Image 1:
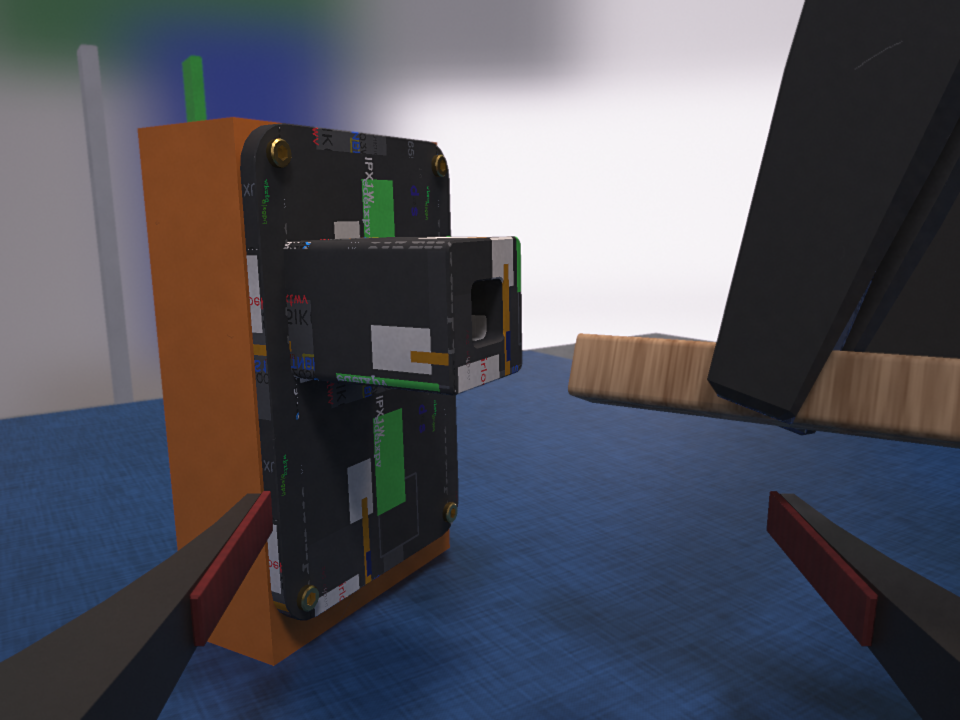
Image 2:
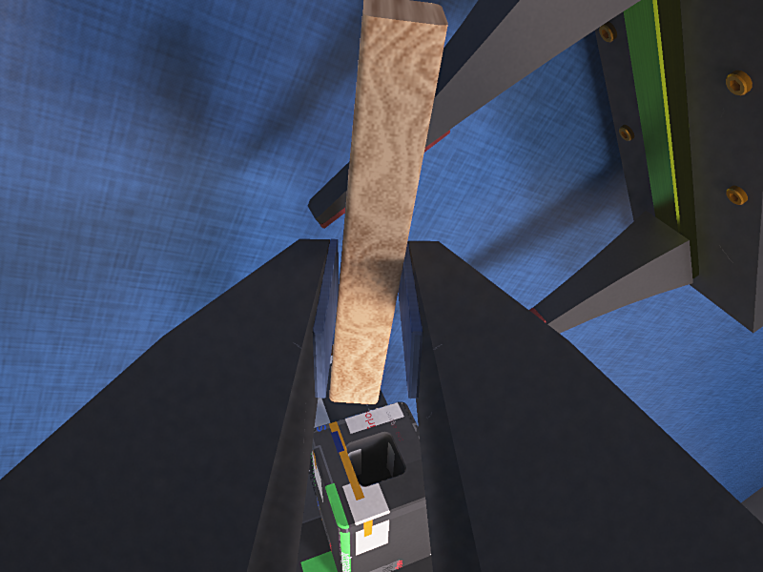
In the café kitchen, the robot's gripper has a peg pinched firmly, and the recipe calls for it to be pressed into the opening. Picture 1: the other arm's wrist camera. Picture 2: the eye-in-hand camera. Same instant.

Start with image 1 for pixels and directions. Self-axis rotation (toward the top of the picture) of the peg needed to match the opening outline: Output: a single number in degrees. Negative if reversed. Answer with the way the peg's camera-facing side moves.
-21
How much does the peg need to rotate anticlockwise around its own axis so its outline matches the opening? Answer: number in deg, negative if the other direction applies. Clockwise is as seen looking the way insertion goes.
+21
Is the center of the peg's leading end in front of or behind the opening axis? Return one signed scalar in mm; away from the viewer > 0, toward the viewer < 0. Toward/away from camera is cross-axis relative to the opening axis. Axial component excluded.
+3.4
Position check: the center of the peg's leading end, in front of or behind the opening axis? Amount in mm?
behind, 3.4 mm
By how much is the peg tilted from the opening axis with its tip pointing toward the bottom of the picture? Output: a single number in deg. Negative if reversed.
-1
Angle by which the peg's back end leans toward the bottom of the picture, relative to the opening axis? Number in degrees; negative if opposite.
+1
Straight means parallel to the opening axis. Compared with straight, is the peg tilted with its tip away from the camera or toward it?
It's tilted with its tip away from the camera.
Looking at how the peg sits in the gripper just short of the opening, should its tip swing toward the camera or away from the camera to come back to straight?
Its tip should swing 6° toward the camera.
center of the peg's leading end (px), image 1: (586, 368)
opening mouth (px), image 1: (488, 311)
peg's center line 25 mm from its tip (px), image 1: (734, 383)
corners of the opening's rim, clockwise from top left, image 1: (471, 282), (503, 277), (504, 338), (473, 348)
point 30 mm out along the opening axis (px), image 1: (654, 319)
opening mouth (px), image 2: (375, 458)
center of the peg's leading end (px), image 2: (354, 383)
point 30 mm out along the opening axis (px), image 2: (378, 377)
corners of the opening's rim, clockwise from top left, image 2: (344, 445), (388, 431), (407, 471), (360, 487)
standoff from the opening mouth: 17.7 mm
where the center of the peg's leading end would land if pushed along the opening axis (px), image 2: (354, 428)
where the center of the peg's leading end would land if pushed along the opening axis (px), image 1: (495, 361)
